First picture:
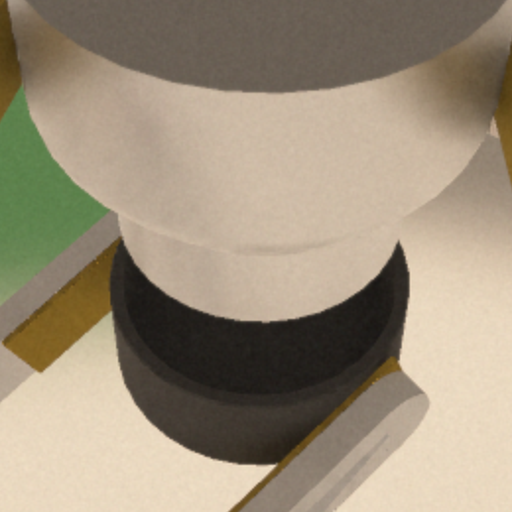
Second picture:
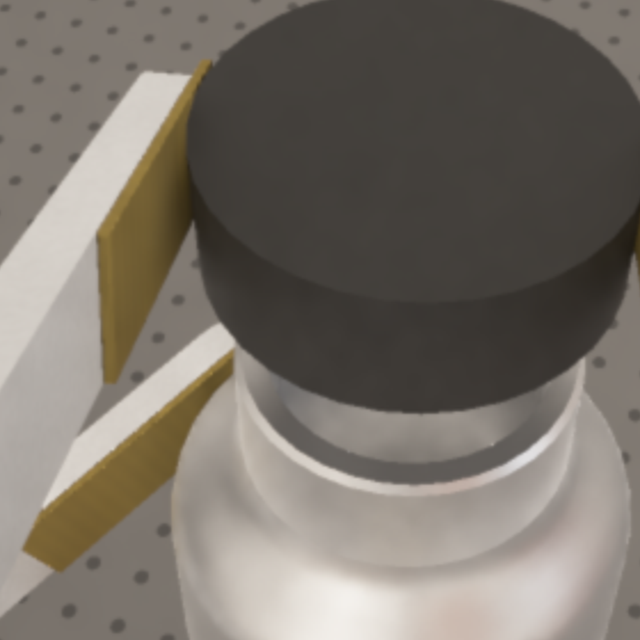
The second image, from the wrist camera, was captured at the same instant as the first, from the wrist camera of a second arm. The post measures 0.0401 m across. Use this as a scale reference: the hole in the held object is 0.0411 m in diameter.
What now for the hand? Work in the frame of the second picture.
It's lined up and straight, so push it straight on.

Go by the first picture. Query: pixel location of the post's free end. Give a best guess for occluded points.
(261, 205)

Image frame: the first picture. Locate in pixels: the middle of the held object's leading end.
(260, 274)

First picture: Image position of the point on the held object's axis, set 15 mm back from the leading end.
(259, 330)

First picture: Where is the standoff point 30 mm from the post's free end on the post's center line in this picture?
(259, 324)

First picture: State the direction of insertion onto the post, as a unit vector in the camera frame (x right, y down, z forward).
[0.03, -0.69, -0.72]

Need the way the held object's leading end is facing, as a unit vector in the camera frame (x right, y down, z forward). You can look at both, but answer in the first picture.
[0.03, -0.70, -0.72]

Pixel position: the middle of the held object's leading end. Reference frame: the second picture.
(416, 243)

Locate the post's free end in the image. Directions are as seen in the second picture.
(411, 343)

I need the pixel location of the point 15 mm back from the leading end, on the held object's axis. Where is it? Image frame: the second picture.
(420, 138)

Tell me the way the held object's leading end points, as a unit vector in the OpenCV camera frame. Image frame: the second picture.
[-0.06, 0.69, 0.73]

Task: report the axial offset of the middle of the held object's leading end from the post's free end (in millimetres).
16.6 mm

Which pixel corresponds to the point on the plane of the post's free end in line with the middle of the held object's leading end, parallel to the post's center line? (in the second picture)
(411, 343)

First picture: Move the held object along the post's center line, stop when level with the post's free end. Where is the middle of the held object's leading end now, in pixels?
(261, 205)
